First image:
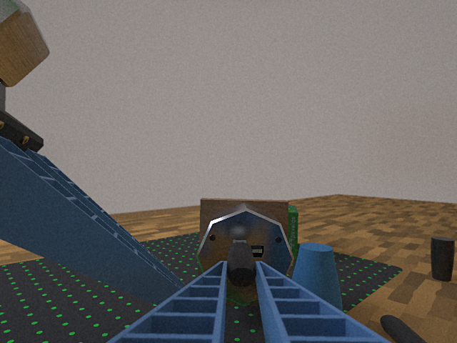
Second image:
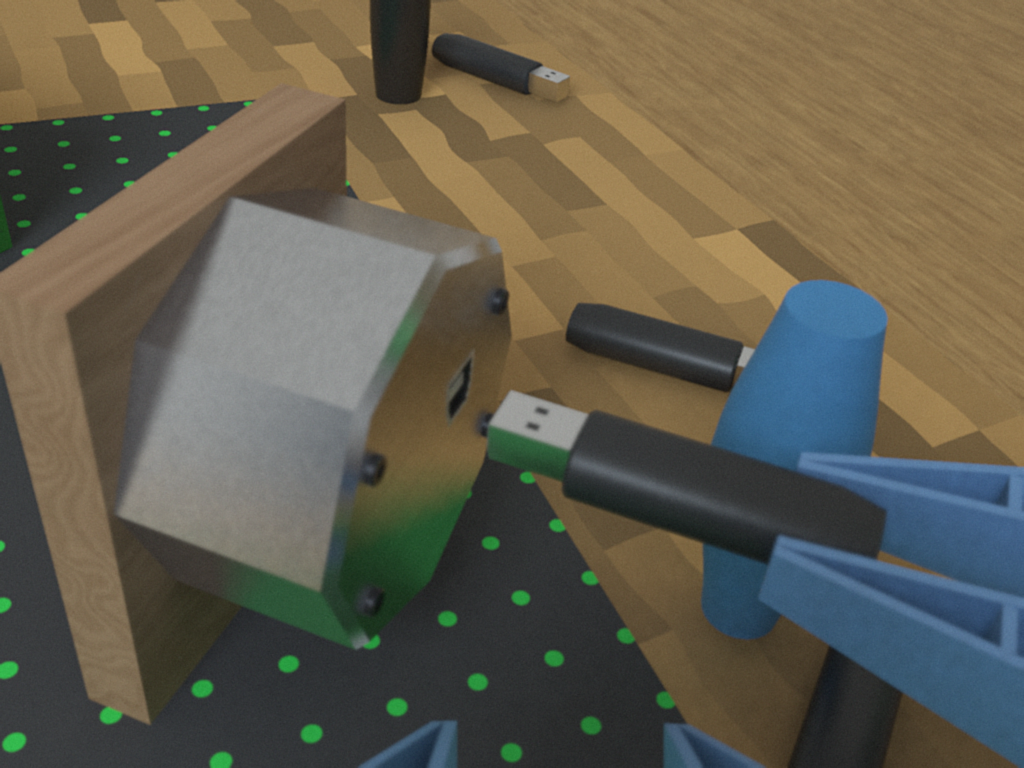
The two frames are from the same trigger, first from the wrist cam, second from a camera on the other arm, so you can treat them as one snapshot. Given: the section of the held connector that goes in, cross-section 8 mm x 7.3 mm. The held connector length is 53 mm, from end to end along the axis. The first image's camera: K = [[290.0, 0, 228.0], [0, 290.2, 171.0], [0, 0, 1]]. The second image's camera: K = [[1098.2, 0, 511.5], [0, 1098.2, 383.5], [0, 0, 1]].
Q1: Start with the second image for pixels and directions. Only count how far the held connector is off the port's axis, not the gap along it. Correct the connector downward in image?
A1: No

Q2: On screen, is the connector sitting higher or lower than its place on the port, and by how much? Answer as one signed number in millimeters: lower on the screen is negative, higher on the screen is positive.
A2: -3 mm

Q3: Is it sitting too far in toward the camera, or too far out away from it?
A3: Too far in toward the camera
